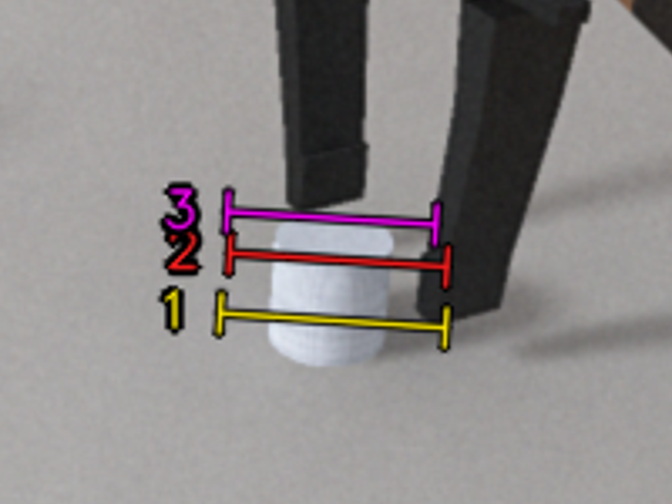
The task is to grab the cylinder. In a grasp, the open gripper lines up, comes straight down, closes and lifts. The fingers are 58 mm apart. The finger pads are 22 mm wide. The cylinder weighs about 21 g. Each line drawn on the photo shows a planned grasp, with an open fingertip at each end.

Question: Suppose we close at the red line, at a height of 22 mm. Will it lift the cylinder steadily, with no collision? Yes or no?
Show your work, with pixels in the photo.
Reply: Open fingertips: (229, 253) and (446, 266)
Way in: clear.
The fingers overlap it by 8 mm from their tips.
Width at the pads: 30 mm
Once gripped, the pads press on it head-on.
Weight: about 21 g
Center of mass: (330, 288), 3 mm horizontally from the middle of where it's gripped
The pads can hold that.
Answer: Yes
